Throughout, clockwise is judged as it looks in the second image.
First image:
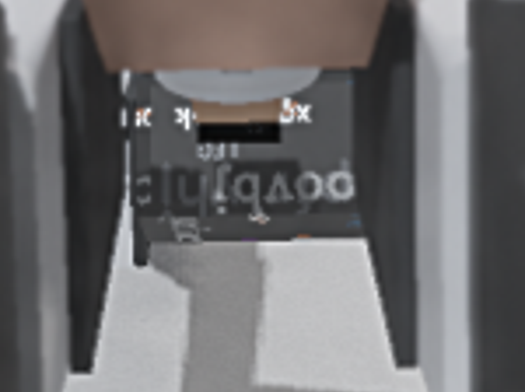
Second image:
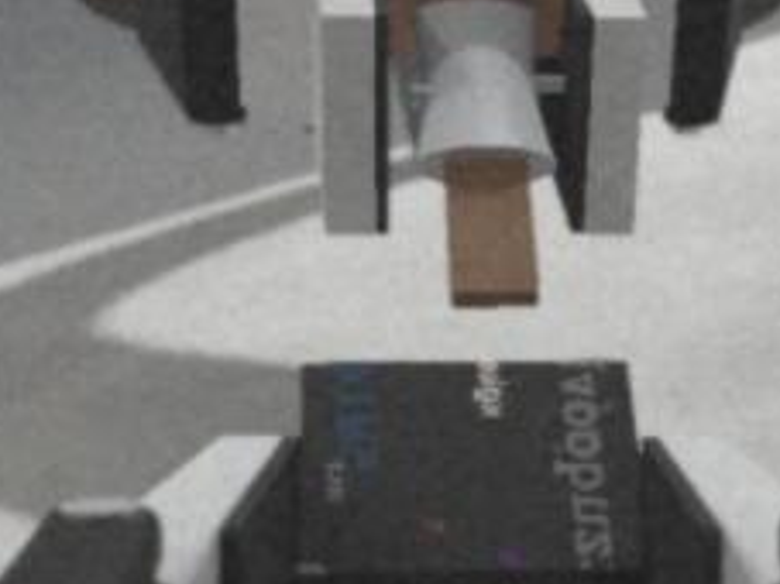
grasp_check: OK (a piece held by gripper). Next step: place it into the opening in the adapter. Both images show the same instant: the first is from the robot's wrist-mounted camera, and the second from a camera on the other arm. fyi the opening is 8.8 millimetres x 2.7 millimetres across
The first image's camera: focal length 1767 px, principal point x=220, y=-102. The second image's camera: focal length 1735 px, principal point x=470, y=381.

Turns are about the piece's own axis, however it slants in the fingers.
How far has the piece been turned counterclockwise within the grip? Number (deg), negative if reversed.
0
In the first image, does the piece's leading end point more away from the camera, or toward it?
Away
